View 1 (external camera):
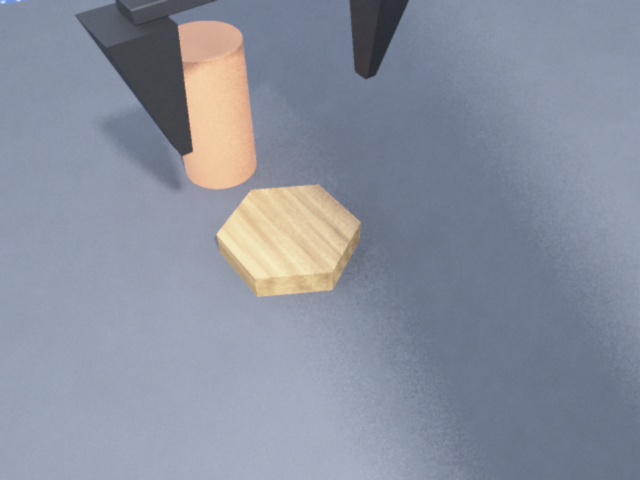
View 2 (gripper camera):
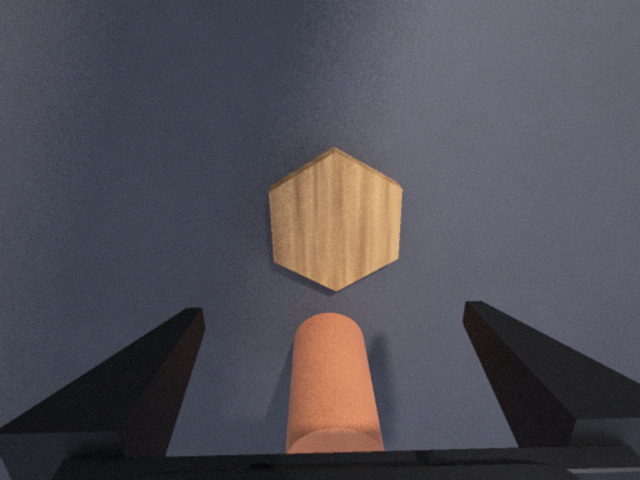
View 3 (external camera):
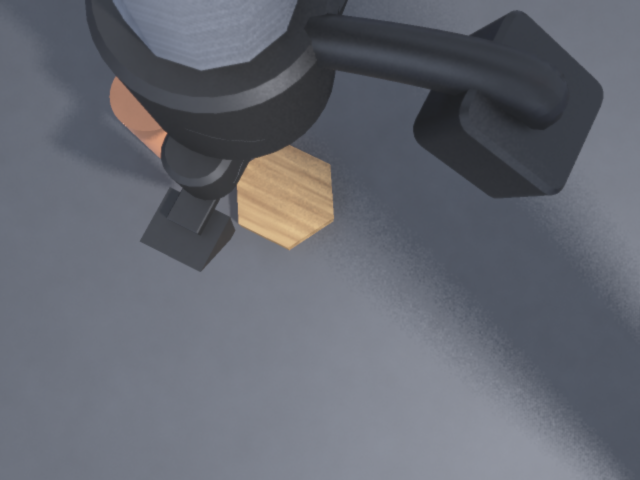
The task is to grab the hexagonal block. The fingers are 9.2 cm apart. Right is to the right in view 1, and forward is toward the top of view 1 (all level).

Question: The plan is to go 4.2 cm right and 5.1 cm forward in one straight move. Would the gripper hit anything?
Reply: No
